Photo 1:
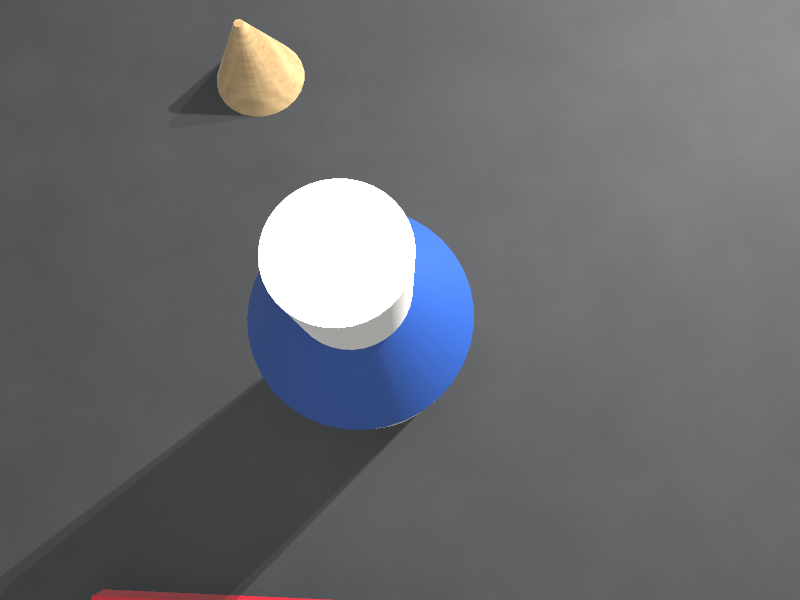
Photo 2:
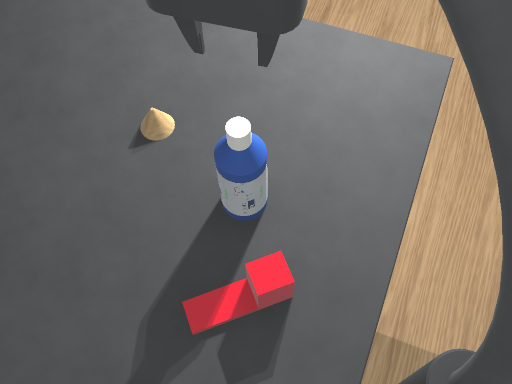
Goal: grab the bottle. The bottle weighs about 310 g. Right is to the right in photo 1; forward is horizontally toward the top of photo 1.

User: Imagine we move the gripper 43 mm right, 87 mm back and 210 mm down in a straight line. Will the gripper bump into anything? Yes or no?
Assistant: No
